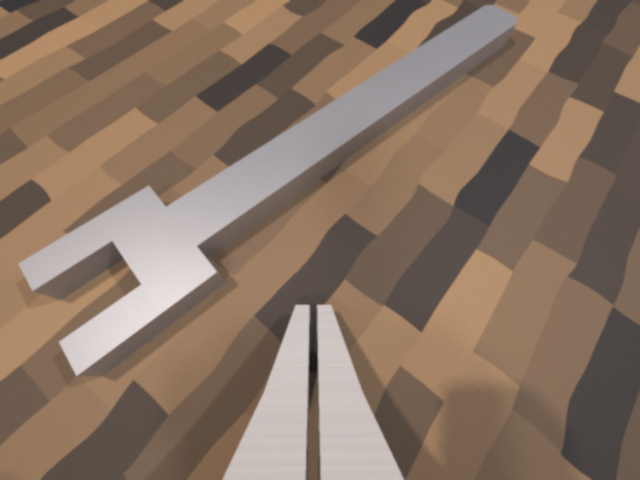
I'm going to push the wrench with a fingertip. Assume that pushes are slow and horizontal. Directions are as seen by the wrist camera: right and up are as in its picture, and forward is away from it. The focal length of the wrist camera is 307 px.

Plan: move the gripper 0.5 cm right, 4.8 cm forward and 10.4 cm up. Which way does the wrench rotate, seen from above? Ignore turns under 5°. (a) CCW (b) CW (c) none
c
